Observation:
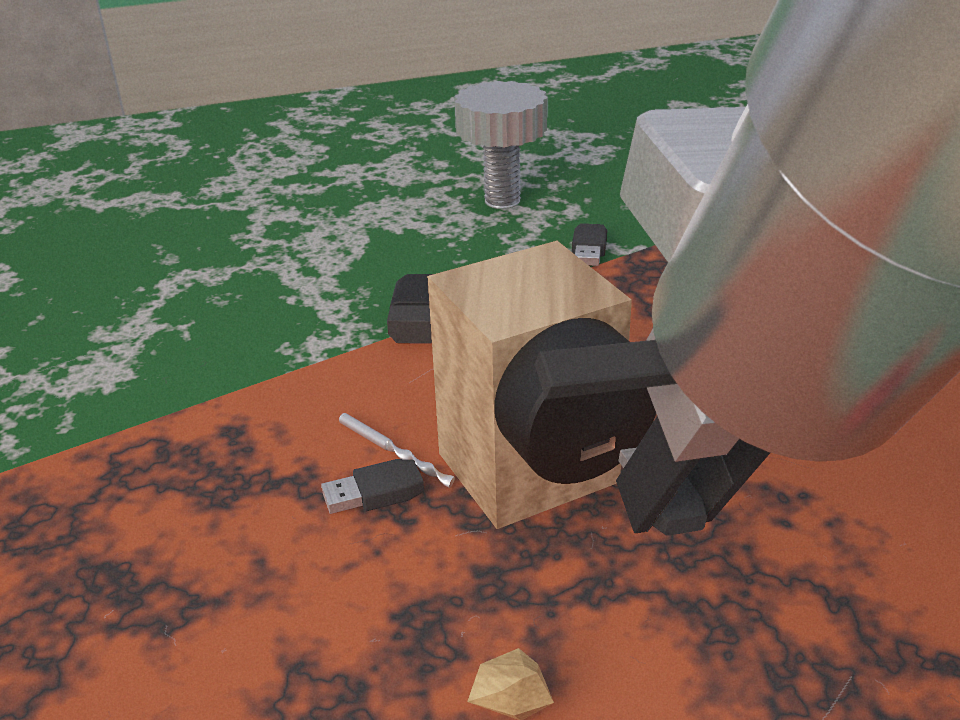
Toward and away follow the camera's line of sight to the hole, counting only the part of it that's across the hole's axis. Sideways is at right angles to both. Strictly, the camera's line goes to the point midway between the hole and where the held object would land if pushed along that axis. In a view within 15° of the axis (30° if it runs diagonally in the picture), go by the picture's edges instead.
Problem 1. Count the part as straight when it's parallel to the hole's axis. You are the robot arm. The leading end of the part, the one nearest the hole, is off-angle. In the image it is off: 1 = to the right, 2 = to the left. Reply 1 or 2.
1
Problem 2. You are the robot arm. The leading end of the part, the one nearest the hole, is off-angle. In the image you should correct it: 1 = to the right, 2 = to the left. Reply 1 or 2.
2
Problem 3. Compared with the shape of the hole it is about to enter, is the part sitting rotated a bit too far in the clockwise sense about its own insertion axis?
Yes
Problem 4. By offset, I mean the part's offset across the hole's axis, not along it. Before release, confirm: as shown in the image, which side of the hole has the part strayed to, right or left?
Right
